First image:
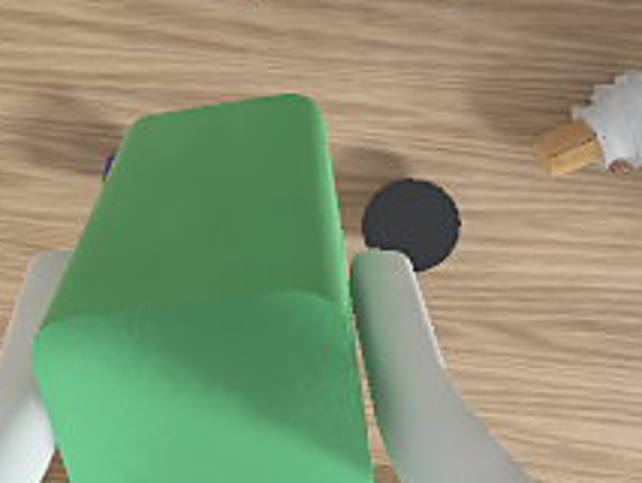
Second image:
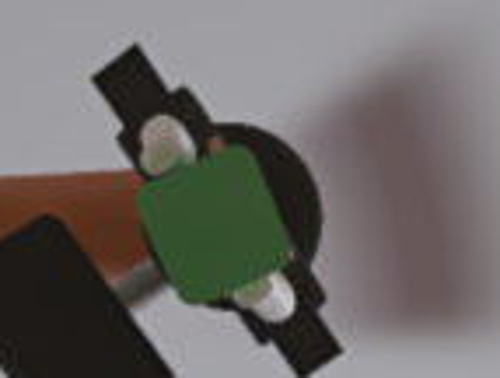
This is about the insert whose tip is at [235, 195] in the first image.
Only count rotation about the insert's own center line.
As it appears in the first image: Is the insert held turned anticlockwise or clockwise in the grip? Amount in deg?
Anticlockwise, 11°
